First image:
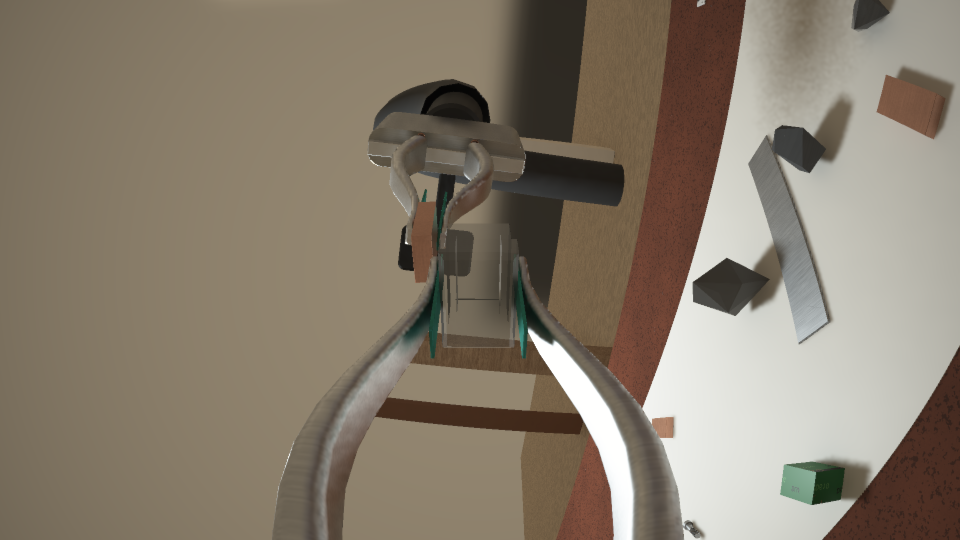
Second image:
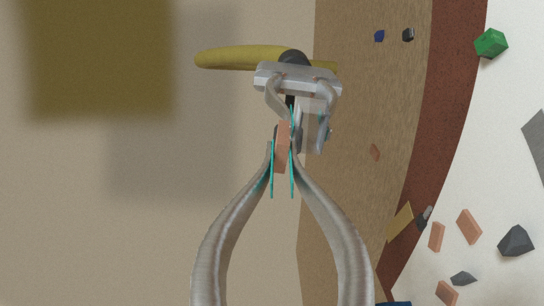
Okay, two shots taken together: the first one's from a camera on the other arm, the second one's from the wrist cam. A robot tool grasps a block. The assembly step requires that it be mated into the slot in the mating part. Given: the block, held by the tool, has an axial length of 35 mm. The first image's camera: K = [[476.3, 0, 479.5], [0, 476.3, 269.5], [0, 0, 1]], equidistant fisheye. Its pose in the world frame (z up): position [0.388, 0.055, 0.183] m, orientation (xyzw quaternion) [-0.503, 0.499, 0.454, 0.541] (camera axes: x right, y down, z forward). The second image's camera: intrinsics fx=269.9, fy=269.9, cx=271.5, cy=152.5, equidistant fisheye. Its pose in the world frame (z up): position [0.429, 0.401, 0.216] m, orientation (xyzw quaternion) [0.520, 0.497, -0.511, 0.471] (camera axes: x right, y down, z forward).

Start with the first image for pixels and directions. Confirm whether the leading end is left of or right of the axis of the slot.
Left
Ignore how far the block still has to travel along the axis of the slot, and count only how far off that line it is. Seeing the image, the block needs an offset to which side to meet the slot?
The right
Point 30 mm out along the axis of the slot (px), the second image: (316, 156)
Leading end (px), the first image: (423, 259)
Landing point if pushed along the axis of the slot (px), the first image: (422, 262)
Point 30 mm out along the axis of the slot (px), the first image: (478, 229)
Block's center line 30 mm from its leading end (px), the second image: (281, 155)
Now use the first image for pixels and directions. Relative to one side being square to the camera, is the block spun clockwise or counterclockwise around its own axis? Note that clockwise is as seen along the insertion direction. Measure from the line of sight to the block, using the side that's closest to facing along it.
Clockwise
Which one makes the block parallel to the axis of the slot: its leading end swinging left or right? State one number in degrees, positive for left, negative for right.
2
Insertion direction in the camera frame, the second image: [0.02, -0.50, 0.86]
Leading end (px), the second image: (282, 133)
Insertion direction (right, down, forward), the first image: [0.00, 0.49, -0.87]
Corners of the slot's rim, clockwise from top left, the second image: (303, 114), (325, 117), (318, 151), (297, 149)
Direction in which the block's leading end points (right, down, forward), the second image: [0.06, -0.49, 0.87]
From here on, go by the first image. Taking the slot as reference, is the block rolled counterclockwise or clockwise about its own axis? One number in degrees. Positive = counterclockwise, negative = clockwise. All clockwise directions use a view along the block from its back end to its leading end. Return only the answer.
-1
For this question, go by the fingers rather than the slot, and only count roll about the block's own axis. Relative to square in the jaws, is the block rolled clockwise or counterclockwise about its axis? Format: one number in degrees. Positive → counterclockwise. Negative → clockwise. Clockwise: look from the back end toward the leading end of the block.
-9
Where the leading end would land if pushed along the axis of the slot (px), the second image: (282, 131)
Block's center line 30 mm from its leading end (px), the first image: (428, 226)
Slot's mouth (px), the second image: (311, 134)
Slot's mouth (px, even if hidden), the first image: (478, 264)
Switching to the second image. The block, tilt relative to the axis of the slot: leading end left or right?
Right
